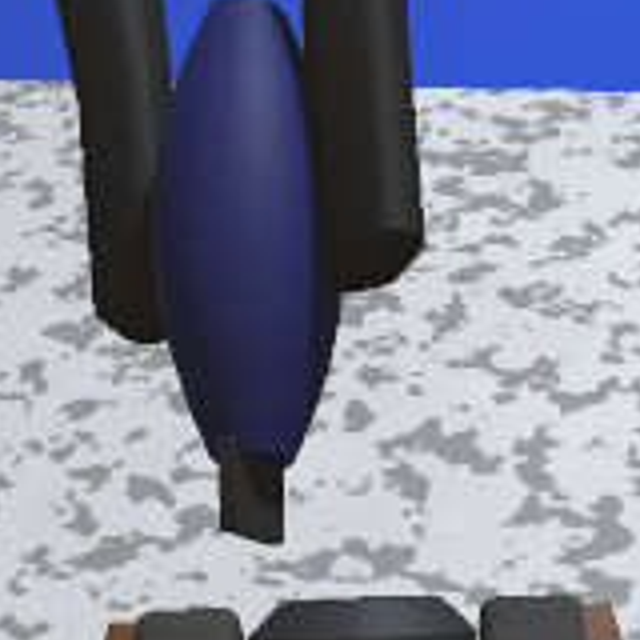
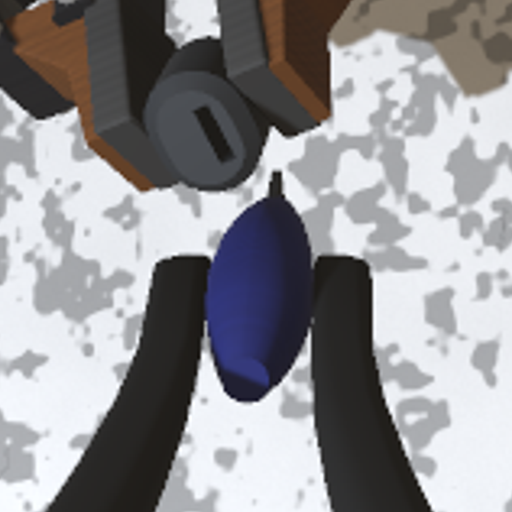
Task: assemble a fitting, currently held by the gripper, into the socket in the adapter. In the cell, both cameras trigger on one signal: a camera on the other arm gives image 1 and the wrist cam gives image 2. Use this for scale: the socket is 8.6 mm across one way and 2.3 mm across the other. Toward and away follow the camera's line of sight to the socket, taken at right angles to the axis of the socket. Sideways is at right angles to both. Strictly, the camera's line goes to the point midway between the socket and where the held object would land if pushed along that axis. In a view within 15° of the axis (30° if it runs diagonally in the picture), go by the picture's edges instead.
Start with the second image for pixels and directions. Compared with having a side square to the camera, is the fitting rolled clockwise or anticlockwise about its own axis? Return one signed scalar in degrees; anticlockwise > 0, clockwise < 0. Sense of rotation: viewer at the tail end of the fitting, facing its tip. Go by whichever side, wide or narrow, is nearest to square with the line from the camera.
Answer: 14
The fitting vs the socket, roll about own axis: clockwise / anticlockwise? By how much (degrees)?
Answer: clockwise, 22 degrees
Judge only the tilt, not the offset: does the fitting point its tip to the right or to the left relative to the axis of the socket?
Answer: left
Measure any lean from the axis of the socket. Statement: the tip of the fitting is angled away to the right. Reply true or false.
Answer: false
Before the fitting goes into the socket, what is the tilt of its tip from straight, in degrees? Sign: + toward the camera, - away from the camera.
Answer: +7°
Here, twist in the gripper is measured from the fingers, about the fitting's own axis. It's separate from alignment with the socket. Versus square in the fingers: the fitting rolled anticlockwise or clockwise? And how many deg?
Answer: anticlockwise, 4 degrees
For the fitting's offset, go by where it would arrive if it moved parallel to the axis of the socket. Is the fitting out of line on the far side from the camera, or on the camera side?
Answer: On the far side from the camera, 3 mm.
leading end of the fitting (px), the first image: (252, 538)
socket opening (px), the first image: (329, 600)
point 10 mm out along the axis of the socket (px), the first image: (322, 444)
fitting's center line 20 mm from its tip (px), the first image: (250, 265)
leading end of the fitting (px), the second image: (279, 193)
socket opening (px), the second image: (214, 134)
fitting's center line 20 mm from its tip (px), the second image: (263, 283)
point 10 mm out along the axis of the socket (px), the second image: (200, 164)
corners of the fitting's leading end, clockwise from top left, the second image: (272, 169), (281, 169), (286, 216), (277, 217)
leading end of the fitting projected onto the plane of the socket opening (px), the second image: (284, 179)
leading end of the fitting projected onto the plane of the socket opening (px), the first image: (256, 600)
